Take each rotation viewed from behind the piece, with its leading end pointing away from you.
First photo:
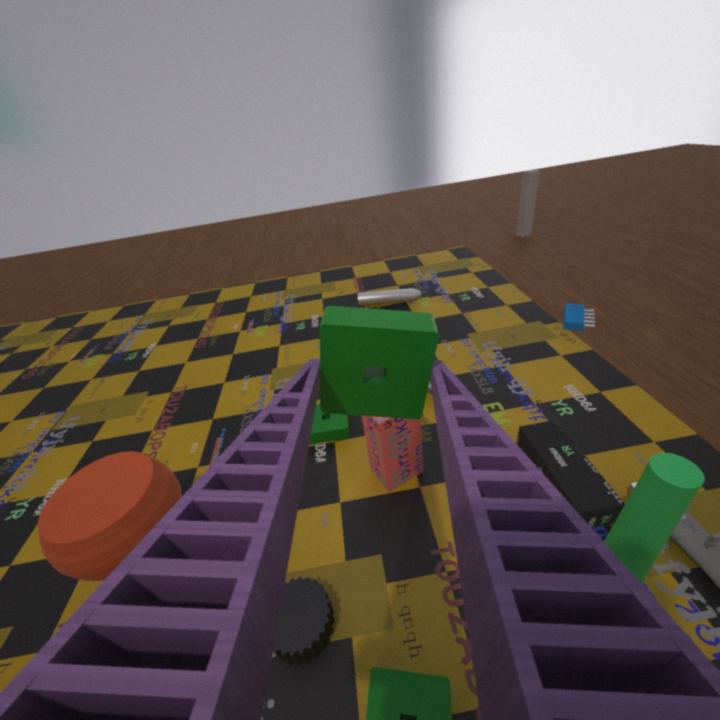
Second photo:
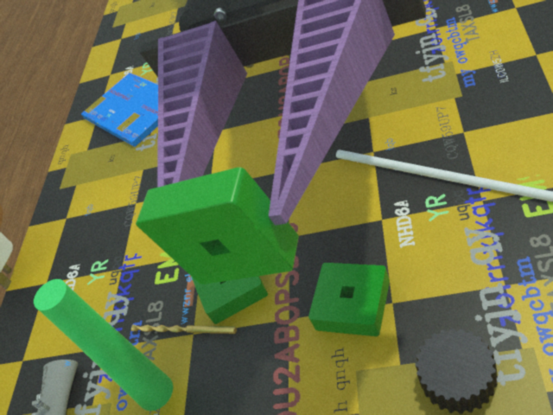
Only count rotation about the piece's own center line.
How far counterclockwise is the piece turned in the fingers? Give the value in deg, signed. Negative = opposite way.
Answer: -4
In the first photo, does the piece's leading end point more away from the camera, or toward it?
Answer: Away
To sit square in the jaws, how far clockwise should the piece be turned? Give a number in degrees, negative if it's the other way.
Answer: -4
